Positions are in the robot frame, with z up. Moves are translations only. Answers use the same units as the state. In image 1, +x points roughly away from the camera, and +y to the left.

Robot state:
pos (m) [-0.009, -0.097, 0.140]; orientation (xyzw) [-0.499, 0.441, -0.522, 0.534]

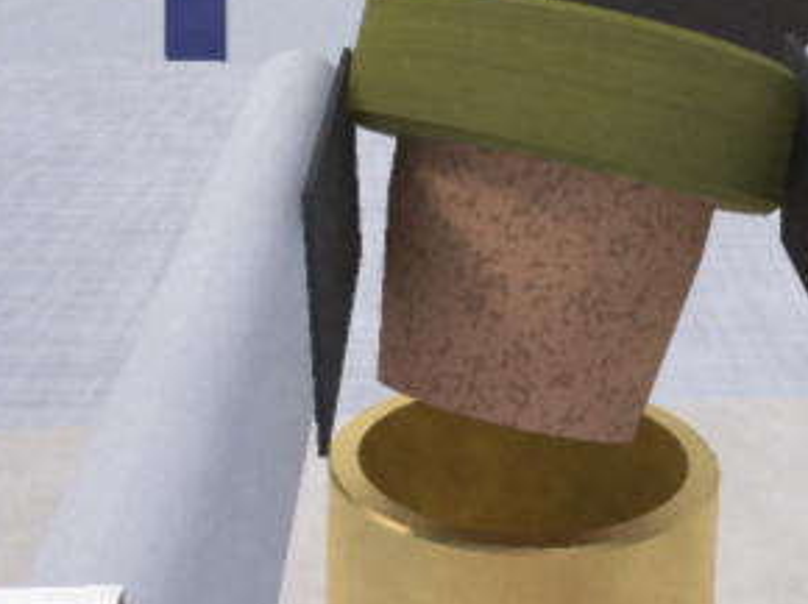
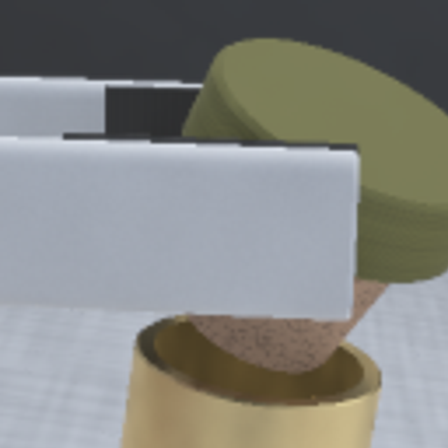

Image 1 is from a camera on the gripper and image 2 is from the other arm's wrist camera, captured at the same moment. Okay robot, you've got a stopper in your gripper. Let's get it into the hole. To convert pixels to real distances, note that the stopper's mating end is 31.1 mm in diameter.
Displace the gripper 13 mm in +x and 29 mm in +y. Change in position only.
[0.013, 0.029, 0.000]

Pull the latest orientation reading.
[-0.499, 0.441, -0.522, 0.534]

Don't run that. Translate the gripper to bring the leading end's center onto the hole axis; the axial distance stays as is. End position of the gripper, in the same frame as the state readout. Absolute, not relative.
[-0.007, -0.099, 0.140]
